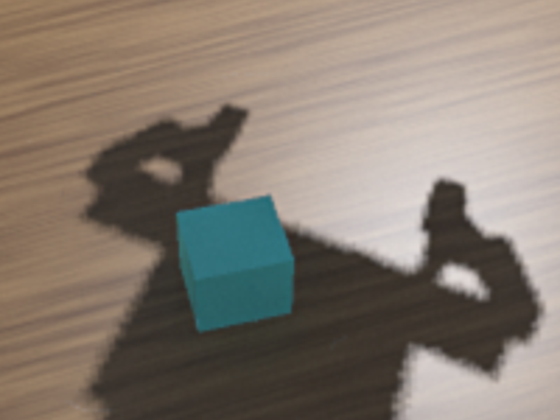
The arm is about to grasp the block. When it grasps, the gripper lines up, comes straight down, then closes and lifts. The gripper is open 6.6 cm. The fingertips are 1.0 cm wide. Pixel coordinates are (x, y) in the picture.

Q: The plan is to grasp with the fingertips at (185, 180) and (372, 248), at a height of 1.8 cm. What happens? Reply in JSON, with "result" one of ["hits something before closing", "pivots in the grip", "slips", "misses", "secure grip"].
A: {"result": "slips"}
